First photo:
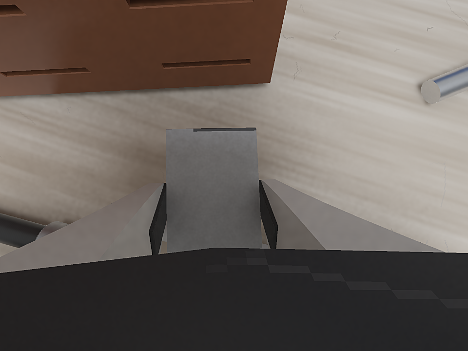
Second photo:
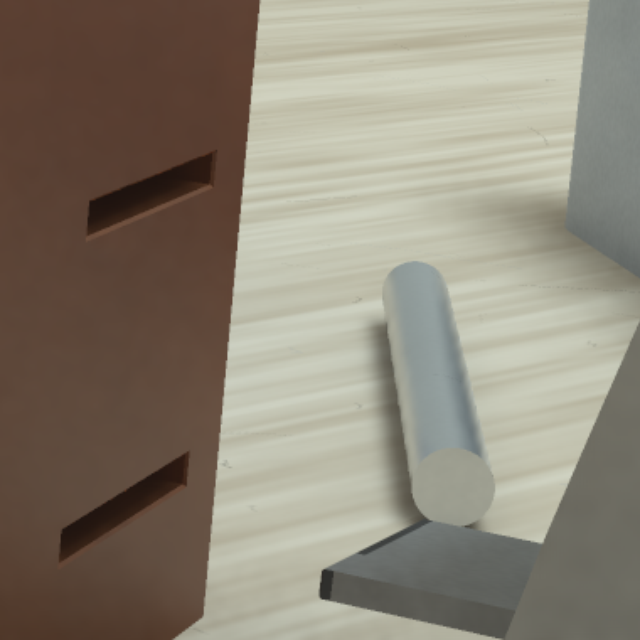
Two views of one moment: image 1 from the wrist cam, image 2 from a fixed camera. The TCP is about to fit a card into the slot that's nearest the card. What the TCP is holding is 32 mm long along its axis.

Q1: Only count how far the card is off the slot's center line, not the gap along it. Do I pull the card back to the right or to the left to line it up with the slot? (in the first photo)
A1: left
